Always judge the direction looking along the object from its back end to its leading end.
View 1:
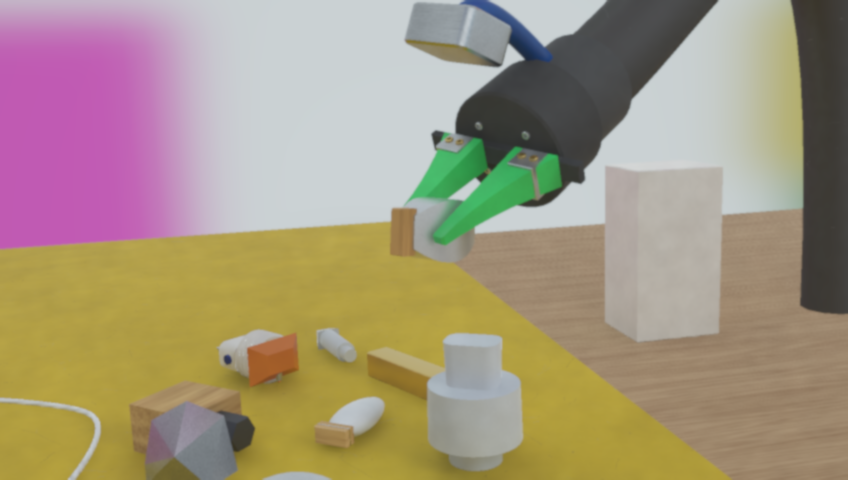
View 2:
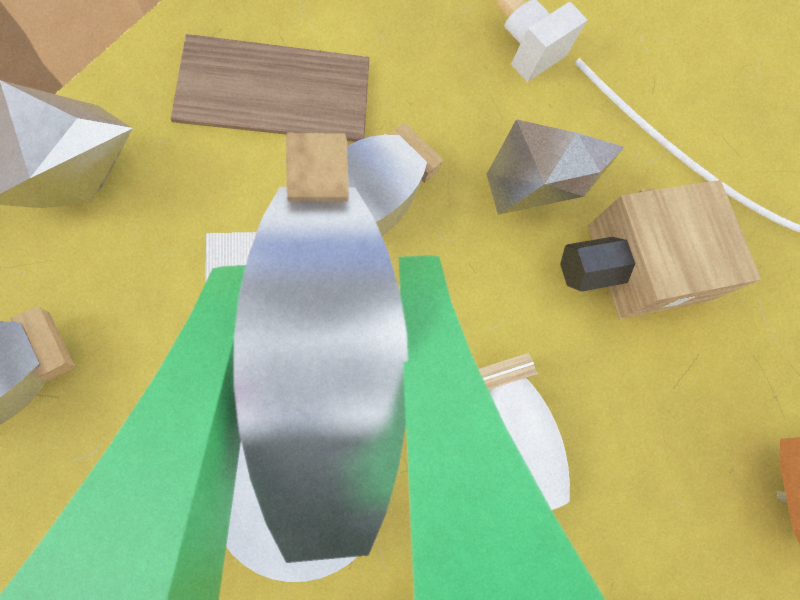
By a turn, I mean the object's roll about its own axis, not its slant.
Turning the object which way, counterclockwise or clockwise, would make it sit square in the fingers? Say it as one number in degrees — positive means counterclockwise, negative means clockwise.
9
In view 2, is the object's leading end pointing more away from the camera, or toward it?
away
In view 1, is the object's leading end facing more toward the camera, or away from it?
toward
